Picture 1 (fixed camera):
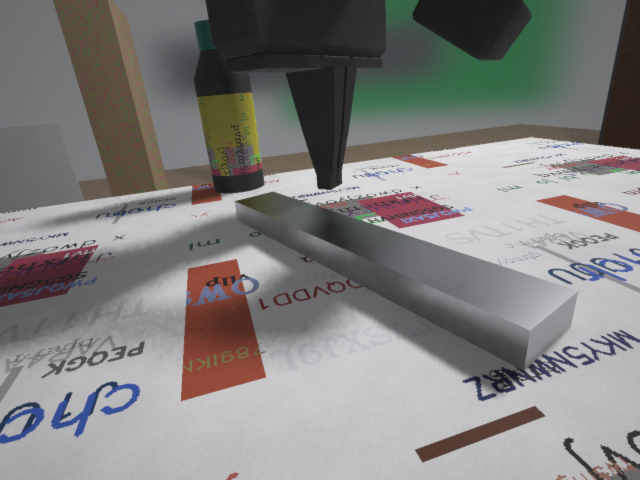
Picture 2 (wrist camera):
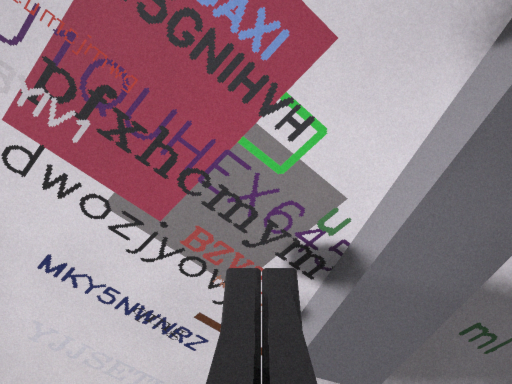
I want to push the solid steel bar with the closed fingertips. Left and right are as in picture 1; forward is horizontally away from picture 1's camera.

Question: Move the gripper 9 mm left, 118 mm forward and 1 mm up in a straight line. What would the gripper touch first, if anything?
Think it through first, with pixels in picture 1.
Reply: Path of the gripper's tip: (330, 186) to (316, 154)
Height above the table: 17 mm to 18 mm
Nothing is in the way.
Answer: Nothing
